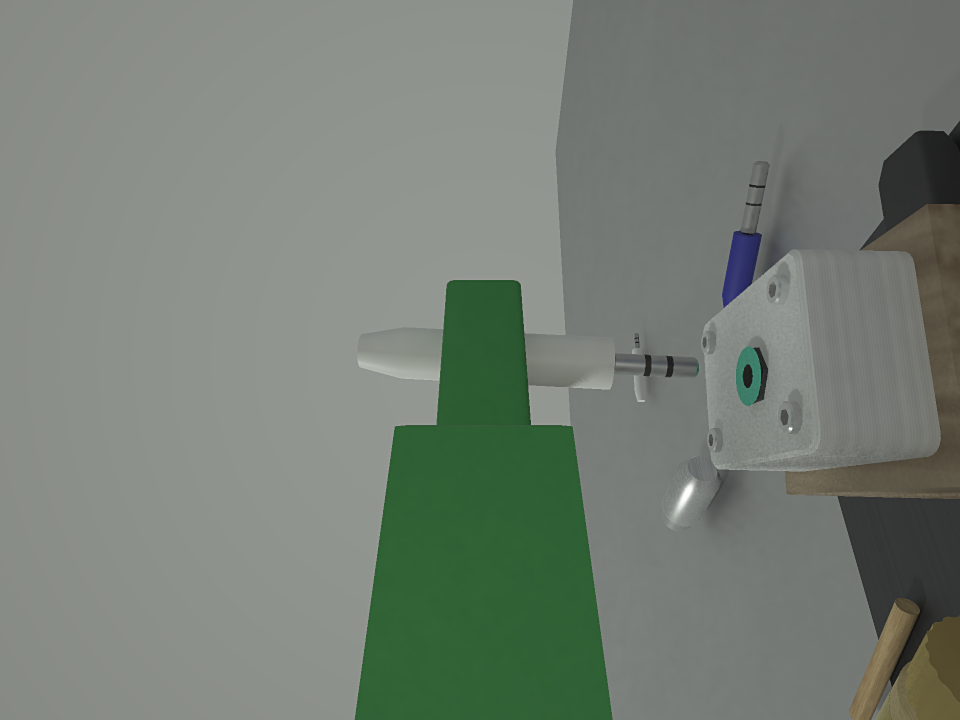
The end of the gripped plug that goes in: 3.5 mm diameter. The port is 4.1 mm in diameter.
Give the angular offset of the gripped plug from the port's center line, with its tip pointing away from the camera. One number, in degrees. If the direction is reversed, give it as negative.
-1
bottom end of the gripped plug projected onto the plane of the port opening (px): [759, 369]
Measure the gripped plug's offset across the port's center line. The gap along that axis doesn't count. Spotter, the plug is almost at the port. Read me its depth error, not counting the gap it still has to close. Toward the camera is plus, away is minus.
+4.5 mm
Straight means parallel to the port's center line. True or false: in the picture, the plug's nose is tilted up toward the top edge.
False
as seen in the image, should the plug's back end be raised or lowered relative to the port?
it should be lowered.
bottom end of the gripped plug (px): [696, 368]
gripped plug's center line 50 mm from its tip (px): [392, 352]
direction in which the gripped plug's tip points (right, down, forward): [1.00, 0.05, -0.04]
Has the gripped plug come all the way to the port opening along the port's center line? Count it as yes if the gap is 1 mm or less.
no
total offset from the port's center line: 0.0047 m
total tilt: 2°
